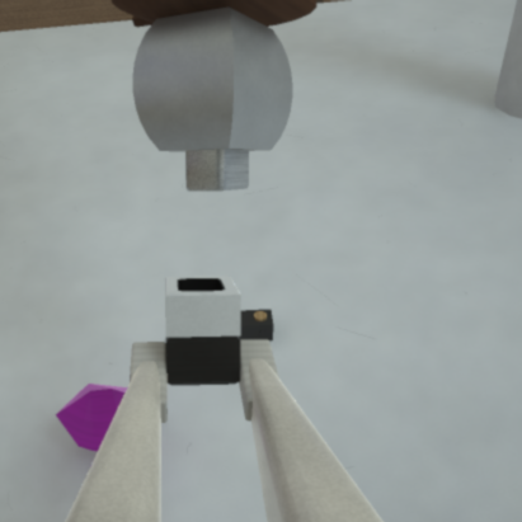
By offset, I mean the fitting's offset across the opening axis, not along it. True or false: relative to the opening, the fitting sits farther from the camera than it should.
True
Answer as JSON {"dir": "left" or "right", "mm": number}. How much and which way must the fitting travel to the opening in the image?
{"dir": "left", "mm": 5}
